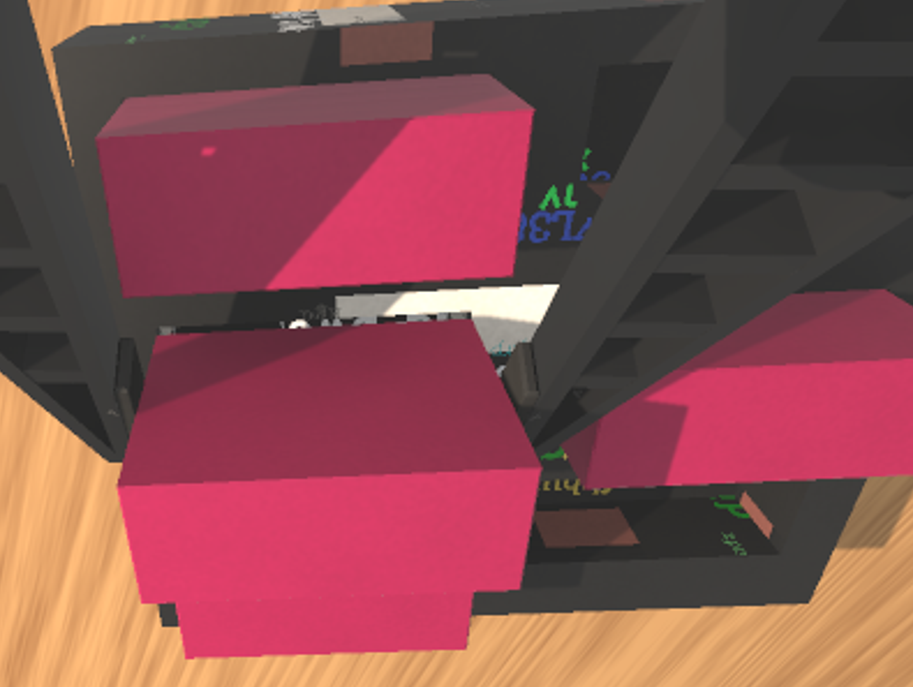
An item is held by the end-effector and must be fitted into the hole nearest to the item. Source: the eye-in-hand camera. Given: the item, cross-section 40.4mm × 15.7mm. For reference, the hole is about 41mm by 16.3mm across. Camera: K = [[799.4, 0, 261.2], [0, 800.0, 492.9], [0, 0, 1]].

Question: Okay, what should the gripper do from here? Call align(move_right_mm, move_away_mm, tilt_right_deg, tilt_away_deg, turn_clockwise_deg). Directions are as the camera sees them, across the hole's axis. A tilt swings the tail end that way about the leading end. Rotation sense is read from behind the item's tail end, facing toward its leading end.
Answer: align(0.0, 0.0, 0, -1, 0)
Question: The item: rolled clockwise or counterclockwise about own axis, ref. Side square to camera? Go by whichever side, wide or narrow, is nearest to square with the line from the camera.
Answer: clockwise
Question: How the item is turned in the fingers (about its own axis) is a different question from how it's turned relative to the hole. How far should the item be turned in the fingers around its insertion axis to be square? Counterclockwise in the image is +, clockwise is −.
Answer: -4°
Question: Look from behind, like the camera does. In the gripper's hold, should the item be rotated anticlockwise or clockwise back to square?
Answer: It should be rotated clockwise by 4 degrees.
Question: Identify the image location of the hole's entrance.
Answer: [313, 375]
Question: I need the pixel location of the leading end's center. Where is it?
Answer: [314, 380]
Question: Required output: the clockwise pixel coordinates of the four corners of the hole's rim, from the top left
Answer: [155, 328], [471, 311], [461, 420], [171, 434]
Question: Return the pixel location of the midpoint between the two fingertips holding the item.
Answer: [316, 440]
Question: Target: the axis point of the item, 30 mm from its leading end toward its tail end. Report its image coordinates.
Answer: [325, 519]
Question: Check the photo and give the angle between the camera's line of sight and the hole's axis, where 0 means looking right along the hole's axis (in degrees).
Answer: 28 degrees
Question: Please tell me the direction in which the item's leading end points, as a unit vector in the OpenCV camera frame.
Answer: [0.01, -0.60, 0.80]
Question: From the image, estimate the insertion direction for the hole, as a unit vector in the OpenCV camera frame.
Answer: [0.01, -0.59, 0.81]
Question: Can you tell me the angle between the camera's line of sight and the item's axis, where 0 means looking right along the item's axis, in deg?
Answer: 29 degrees
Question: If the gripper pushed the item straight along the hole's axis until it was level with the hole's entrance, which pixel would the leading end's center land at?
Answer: [313, 375]
